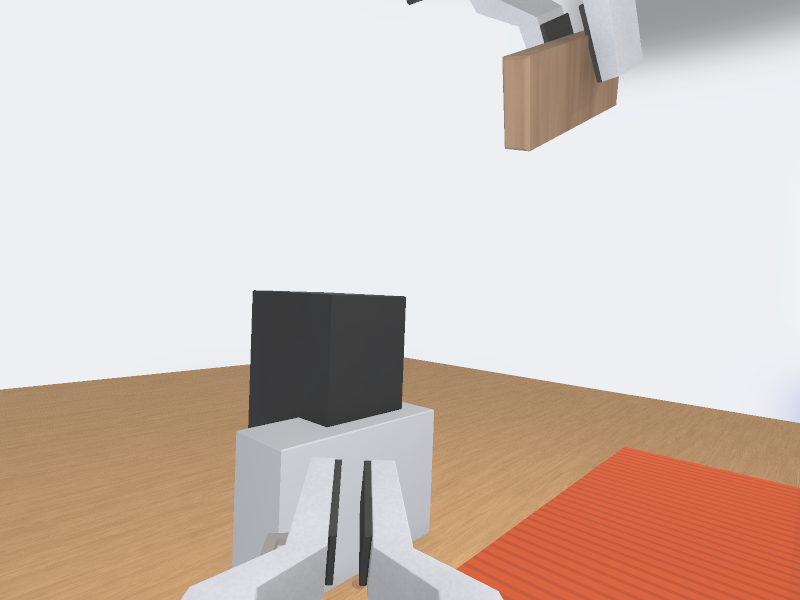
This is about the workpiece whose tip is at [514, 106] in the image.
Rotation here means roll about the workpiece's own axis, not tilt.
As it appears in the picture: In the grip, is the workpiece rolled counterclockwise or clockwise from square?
Clockwise
